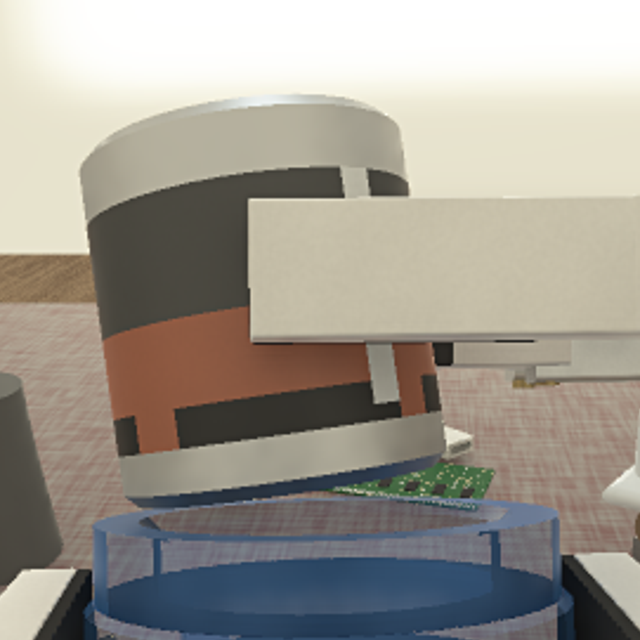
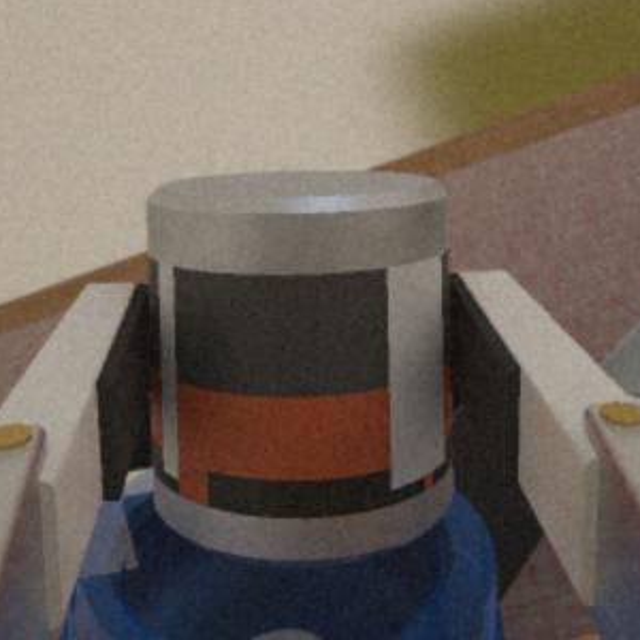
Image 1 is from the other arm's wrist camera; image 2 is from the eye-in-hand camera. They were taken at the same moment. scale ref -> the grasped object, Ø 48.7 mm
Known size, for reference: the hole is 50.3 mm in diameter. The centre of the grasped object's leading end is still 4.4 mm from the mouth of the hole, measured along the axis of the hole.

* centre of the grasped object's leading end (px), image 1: (287, 484)
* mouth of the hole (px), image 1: (325, 514)
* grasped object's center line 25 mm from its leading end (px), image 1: (264, 320)
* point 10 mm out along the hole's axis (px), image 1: (323, 446)
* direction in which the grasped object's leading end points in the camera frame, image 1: [0.14, 0.99, -0.02]
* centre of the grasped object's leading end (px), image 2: (303, 496)
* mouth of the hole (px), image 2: (281, 540)
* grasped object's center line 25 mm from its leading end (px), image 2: (300, 345)
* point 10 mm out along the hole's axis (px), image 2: (279, 482)
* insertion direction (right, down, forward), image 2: [0.02, 0.99, 0.14]
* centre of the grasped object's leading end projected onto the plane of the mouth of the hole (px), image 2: (304, 520)
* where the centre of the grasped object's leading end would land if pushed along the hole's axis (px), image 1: (288, 513)

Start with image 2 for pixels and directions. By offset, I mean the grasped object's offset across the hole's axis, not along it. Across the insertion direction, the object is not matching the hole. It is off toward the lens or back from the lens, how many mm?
Back from the lens, 5.2 mm.

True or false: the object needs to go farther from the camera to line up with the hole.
False

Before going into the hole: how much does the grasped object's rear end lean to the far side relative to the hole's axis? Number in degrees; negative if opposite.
7

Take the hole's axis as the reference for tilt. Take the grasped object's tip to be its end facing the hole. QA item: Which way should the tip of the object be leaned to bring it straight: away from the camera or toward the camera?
The tip should be leaned 7° away from the camera.

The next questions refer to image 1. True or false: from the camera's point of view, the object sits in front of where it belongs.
False

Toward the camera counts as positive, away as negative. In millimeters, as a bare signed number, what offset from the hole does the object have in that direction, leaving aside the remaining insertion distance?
-3.5
